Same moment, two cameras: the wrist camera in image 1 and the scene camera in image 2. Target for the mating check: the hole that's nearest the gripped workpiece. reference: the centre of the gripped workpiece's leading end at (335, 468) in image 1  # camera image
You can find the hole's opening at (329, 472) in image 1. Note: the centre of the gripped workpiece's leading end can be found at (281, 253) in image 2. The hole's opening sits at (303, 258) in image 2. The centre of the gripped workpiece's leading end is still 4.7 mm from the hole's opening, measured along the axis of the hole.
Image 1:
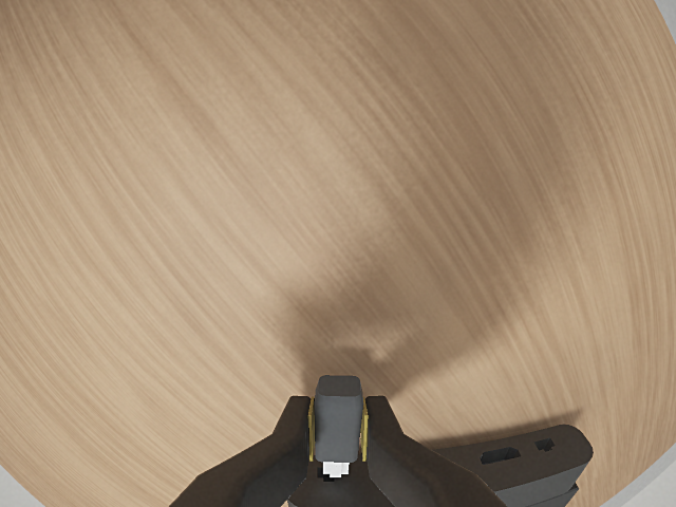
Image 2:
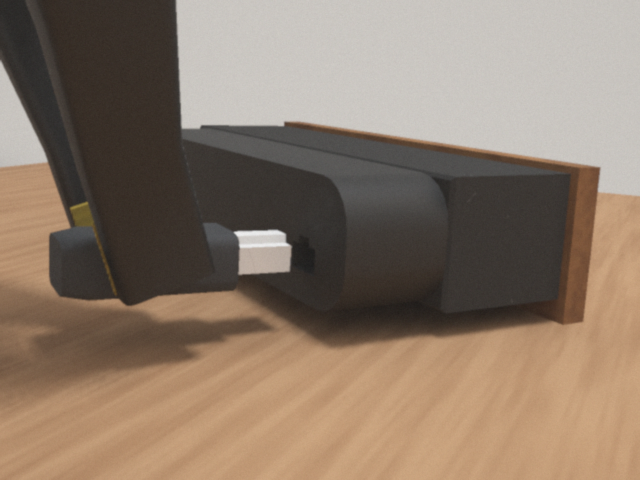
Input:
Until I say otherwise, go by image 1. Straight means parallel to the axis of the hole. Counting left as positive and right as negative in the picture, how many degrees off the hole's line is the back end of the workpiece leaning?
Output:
-1.9°
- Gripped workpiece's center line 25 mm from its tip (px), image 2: (187, 257)
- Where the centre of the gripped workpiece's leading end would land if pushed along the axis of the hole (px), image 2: (297, 252)
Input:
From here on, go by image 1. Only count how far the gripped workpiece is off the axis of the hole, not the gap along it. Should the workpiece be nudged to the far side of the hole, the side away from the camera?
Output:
Yes
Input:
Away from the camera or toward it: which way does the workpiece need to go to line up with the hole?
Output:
away
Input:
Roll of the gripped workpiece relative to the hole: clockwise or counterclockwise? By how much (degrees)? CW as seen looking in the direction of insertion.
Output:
0.5° clockwise
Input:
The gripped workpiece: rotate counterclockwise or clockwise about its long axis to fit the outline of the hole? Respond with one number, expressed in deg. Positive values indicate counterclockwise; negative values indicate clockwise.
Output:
0.5
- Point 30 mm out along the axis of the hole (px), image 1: (327, 434)
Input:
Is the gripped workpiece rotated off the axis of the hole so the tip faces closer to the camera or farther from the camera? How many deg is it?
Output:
1.0° farther
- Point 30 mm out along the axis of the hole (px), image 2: (191, 267)
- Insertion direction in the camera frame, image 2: [0.87, -0.06, 0.49]
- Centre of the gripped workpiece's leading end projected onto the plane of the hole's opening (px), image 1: (335, 474)
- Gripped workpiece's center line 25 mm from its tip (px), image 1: (337, 437)
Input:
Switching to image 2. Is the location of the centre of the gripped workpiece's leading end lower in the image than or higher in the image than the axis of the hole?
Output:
Higher
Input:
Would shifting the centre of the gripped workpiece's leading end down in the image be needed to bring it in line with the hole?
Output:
Yes
